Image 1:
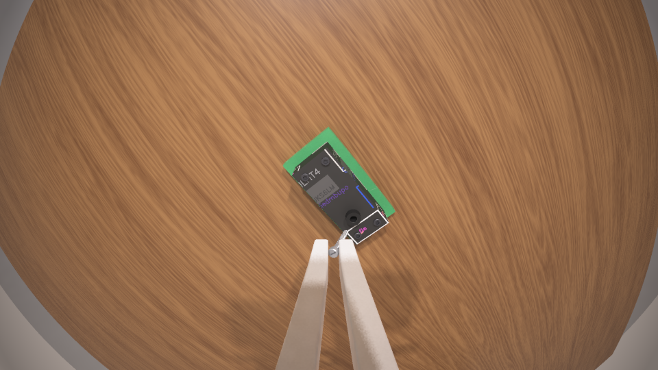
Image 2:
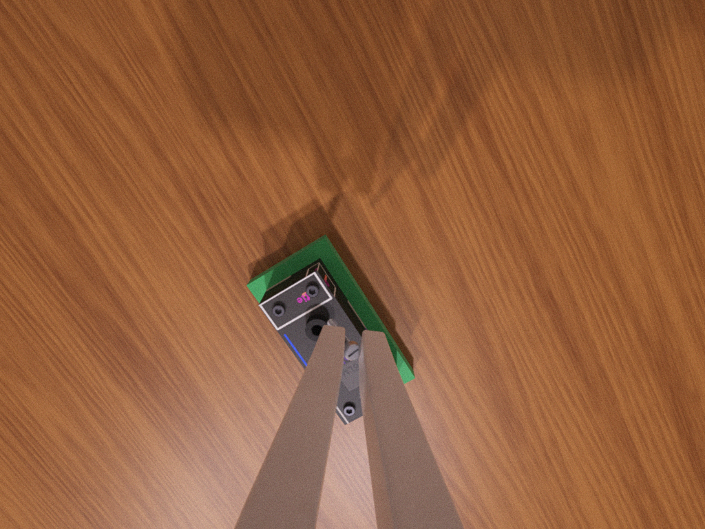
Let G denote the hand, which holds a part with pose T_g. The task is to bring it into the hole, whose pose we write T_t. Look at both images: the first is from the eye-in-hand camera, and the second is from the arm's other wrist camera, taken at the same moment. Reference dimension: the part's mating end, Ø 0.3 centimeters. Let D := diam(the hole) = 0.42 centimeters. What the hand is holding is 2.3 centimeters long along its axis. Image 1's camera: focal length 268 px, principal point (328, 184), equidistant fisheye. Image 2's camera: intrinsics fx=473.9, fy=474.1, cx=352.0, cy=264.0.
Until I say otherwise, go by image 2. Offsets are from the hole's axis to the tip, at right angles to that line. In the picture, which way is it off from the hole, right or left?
right
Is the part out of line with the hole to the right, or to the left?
right
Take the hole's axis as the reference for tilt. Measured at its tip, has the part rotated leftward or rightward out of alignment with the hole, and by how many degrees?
Leftward, 21°
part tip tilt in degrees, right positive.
-21
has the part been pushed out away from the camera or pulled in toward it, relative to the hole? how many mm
pulled in toward the camera, 6.1 mm
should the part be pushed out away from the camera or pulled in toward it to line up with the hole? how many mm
pushed out away from the camera, 6.1 mm
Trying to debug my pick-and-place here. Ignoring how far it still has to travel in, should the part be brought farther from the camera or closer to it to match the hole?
Farther
